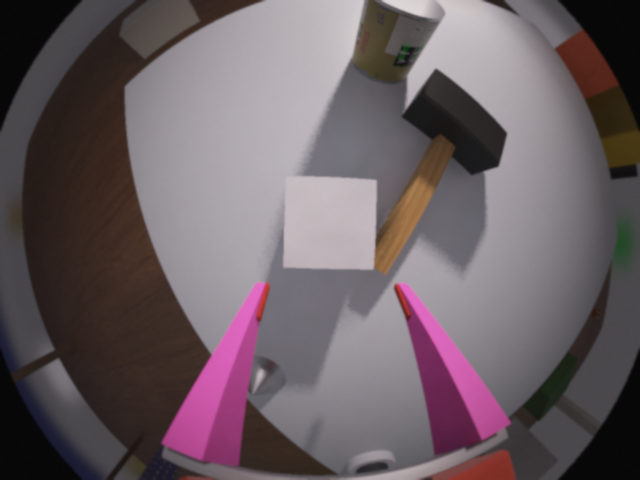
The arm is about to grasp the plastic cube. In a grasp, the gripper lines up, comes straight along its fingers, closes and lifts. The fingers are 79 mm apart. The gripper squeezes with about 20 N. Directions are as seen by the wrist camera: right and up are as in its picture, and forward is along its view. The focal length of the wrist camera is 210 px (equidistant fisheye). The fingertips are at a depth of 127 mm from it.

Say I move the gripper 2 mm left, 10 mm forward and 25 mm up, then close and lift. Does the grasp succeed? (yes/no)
no

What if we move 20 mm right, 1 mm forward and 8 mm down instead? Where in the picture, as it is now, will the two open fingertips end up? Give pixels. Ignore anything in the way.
[302, 297] and [419, 294]

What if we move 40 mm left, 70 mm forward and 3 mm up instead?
[246, 266] and [327, 268]

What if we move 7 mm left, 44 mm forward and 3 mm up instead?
[273, 270] and [368, 271]

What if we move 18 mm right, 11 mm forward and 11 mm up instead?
[299, 265] and [412, 265]

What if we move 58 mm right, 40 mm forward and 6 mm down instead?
[352, 282] and [436, 279]

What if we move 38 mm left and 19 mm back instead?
[201, 288] and [338, 295]

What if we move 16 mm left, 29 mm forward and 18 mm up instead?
[257, 253] and [361, 254]
